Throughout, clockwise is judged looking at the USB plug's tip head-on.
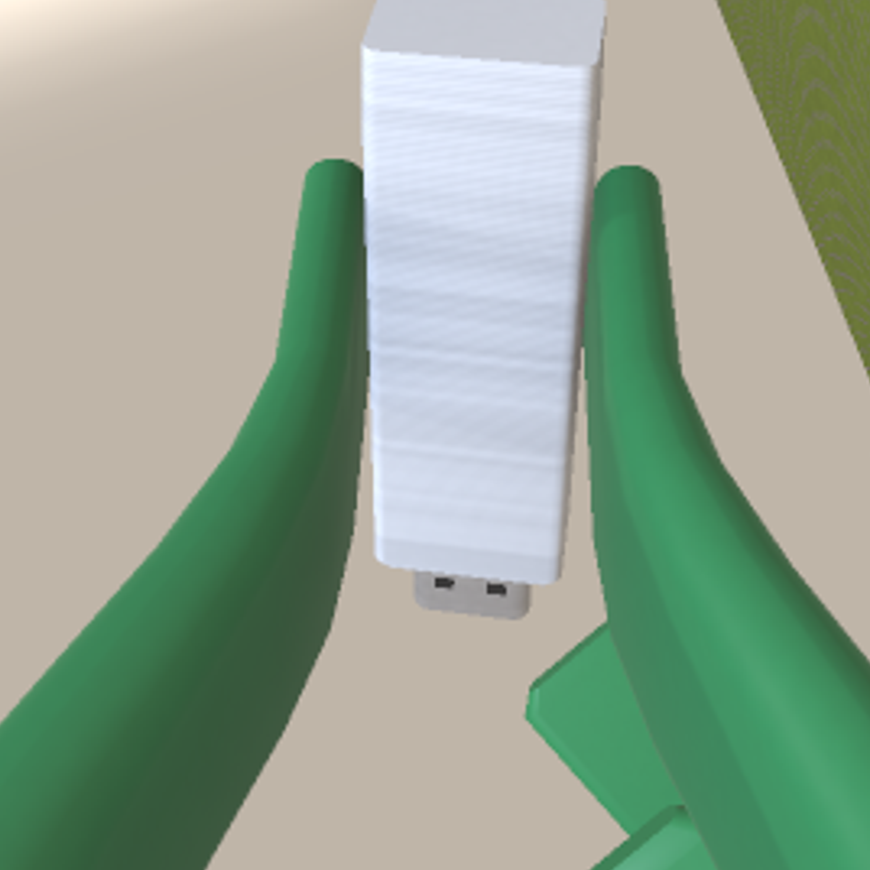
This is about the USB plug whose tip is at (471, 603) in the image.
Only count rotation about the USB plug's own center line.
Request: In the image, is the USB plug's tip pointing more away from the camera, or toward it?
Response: Away
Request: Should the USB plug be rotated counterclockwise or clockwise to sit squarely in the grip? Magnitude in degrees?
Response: Clockwise, 6°
